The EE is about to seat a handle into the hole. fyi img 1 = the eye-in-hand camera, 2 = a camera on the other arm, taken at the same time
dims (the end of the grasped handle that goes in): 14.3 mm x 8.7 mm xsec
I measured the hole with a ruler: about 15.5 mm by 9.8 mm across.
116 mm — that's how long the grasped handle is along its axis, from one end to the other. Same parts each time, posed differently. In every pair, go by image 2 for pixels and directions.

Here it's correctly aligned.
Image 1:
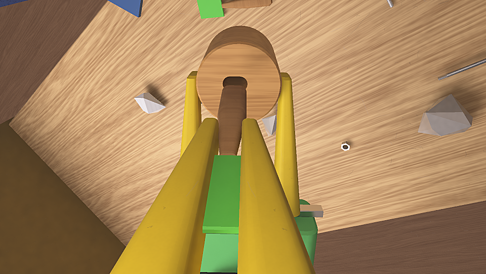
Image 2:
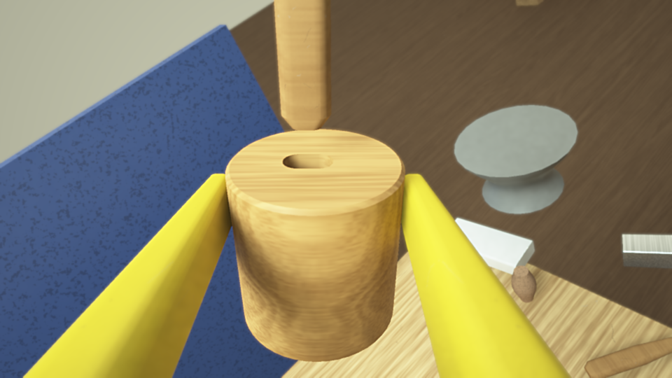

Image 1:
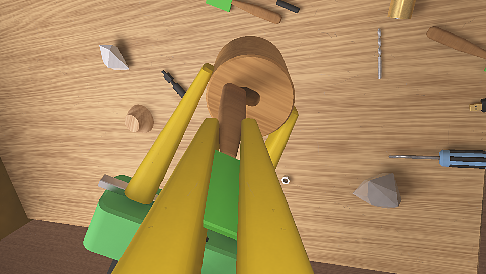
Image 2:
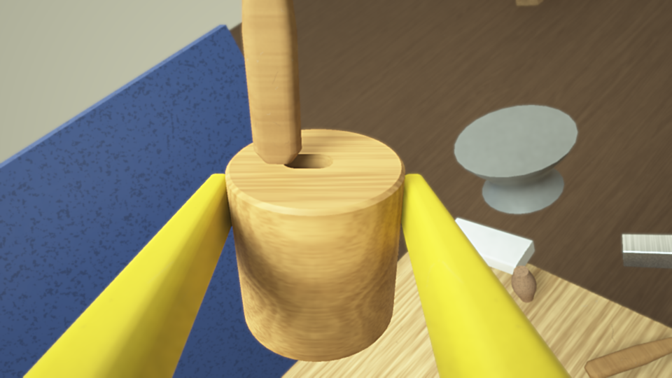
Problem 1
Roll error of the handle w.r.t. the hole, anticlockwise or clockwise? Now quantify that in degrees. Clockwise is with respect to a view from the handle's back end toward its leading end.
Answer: 1° clockwise
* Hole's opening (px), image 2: (307, 161)
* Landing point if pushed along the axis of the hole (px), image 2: (278, 160)
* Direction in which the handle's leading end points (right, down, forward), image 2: [0.00, 0.86, 0.51]

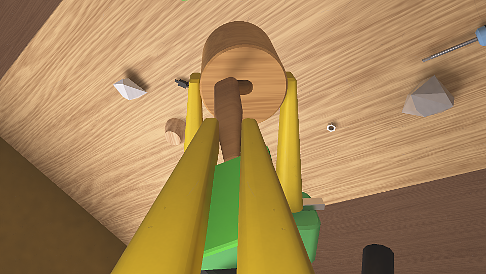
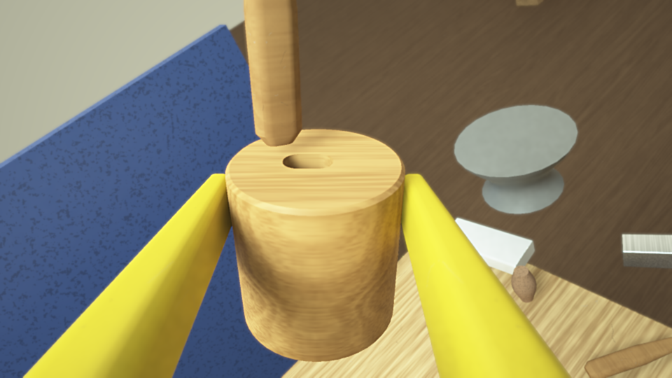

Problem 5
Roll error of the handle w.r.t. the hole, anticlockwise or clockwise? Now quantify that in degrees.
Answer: 24° anticlockwise
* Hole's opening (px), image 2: (307, 161)
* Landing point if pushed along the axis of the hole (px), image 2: (280, 154)
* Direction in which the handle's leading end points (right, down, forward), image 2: [0.00, 0.86, 0.51]

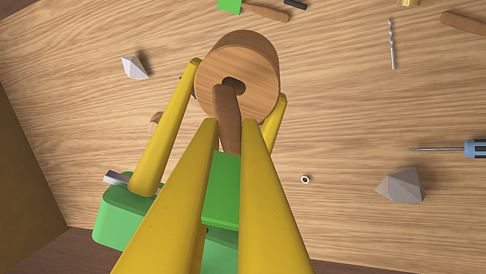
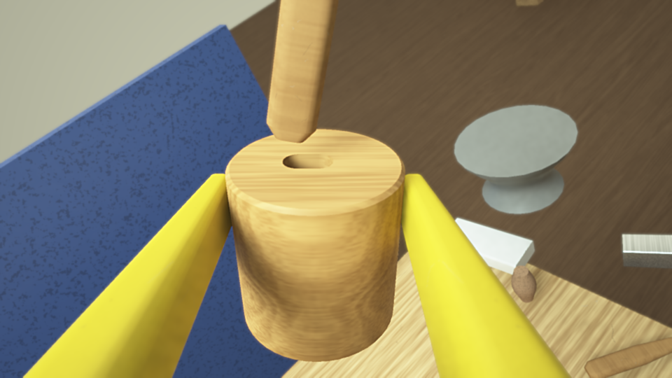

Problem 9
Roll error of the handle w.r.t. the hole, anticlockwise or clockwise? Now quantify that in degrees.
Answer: 1° anticlockwise
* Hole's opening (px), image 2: (307, 161)
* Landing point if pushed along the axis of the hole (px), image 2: (291, 163)
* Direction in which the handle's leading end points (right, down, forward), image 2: [-0.18, 0.87, 0.46]
